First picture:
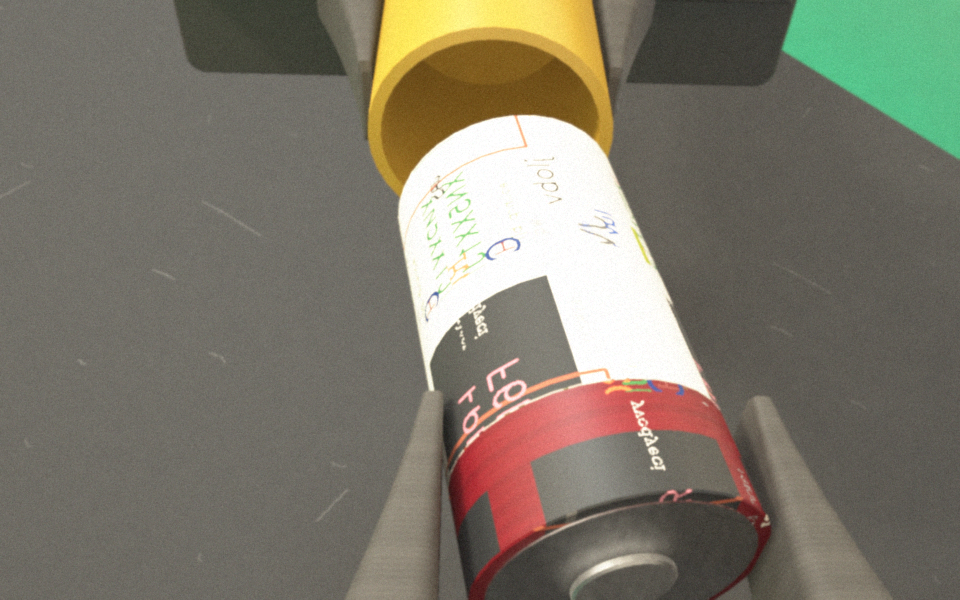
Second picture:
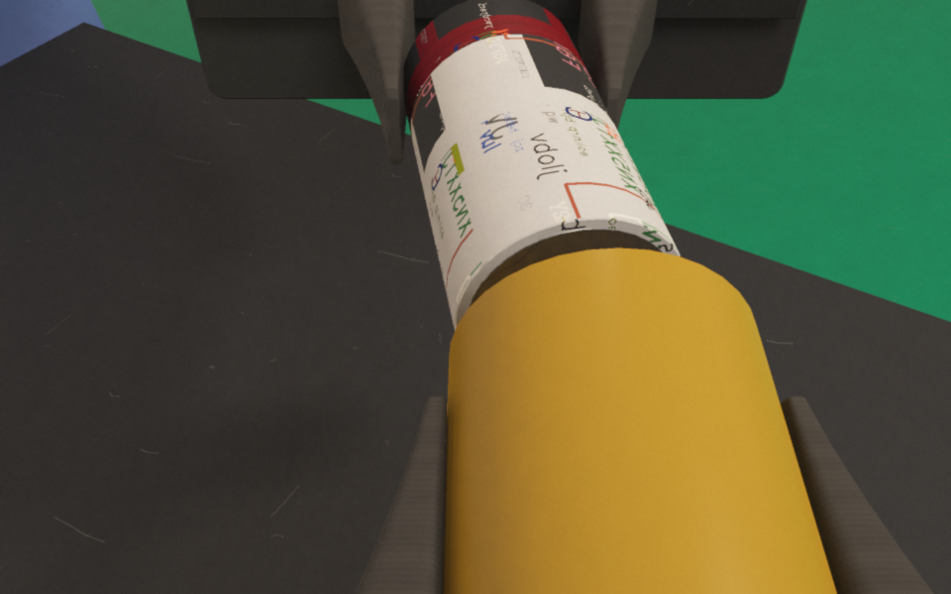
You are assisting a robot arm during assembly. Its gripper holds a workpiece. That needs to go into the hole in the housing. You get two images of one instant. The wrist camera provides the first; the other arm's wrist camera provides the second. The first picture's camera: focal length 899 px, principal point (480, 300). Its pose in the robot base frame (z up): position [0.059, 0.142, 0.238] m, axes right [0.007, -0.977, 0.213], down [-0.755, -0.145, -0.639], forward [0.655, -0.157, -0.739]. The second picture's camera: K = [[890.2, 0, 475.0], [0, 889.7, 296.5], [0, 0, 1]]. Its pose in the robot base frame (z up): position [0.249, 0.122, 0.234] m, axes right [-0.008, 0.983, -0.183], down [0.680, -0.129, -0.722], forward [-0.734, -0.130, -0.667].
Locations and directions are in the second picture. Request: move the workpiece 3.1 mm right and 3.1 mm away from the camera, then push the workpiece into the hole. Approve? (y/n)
No. That move goes the wrong way. Swing the workpiece's back end 10 degrees right, pivoting on its tip. Shift the workpiece 3.1 mm right and 3.1 mm towards the camera. Then push it straight in.
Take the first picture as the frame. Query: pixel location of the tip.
(506, 205)
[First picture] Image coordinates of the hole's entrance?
(490, 137)
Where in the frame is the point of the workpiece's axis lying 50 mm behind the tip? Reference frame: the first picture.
(594, 489)
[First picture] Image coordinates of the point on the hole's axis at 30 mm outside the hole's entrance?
(492, 270)
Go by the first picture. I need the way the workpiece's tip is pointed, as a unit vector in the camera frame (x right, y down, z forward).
[-0.18, -0.72, 0.67]
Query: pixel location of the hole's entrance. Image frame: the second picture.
(601, 360)
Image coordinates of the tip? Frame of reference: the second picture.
(572, 310)
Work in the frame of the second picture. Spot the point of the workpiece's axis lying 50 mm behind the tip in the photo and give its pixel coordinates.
(500, 111)
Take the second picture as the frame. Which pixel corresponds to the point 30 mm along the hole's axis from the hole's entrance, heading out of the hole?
(581, 207)
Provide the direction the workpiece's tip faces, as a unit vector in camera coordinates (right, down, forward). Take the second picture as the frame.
[0.18, 0.70, -0.69]
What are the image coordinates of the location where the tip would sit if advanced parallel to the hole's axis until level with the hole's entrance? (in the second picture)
(579, 378)
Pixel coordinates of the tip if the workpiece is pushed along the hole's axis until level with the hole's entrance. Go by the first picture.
(505, 156)
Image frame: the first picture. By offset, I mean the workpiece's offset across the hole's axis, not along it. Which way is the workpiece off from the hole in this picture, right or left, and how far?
Right, 2.3 mm
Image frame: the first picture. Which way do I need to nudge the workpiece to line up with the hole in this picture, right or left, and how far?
Left, 2.3 mm
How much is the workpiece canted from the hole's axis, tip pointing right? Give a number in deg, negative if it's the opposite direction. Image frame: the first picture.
-10
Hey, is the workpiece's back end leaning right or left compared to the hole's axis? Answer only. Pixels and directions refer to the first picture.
Right
